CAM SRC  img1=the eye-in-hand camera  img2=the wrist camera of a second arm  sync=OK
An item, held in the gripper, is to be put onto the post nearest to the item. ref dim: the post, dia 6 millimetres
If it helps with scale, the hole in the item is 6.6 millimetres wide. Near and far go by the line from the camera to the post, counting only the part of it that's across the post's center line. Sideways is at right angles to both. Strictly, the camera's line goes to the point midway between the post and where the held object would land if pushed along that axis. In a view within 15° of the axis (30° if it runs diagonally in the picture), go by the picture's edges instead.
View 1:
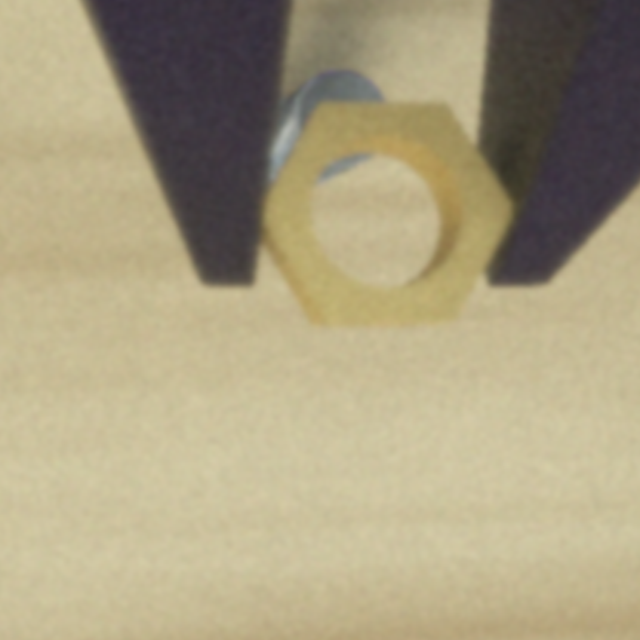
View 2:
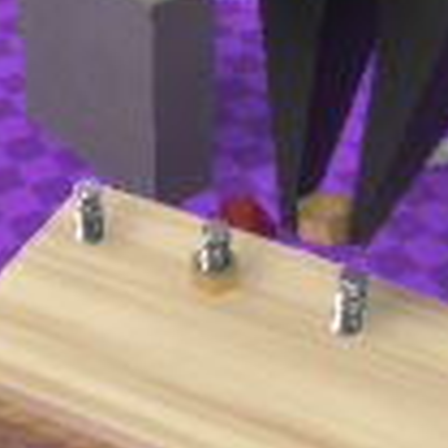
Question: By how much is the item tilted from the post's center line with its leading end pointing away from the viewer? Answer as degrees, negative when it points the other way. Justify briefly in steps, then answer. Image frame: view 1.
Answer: Leading end at (368, 222)
10 mm back along its center line: (407, 198)
If it were straight, that would be at (443, 199)
The difference has a component of 31.2 px toward the viewer
At about 23.54 px/mm, that's 31.2 / 23.54 = 1.3 mm
Its back end leans asin(1.3 / 10) = 7° that way, so its leading end points away from the viewer
Answer: +7

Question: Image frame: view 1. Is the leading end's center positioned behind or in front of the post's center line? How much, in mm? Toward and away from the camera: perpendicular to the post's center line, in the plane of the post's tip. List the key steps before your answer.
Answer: View 1: leading end at (368, 222), post at (343, 117)
View 2: leading end at (326, 229), post at (353, 275)
Let g be the gap along the axis, d the offset away from view 1's camera, and s the offset downward in view 1
s ≈ 5.5 mm
In view 1 it looks -1.4 mm out along the axis: 0.33 g + 0.94 d - 0.09 s = -1.4
In view 2 it looks 8.0 mm out along the axis: 0.75 g + 0.06 d - 0.66 s = 8.0
Solving: g = 16.0 mm, d = -6.6 mm
Answer: In front, 6.6 mm

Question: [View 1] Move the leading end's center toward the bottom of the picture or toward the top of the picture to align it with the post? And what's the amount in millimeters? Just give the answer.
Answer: Up, 5.5 mm
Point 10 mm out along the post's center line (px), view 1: (399, 86)
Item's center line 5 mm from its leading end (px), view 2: (324, 207)
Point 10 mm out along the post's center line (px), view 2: (358, 237)
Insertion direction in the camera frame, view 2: [0.01, 0.60, 0.80]
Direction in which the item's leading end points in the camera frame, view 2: [0.14, 0.65, 0.74]
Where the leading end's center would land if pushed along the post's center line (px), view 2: (319, 292)
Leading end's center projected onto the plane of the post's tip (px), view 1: (282, 249)

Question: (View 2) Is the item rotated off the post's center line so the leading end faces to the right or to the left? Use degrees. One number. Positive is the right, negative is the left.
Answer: +8

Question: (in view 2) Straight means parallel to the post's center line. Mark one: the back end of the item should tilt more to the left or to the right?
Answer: right
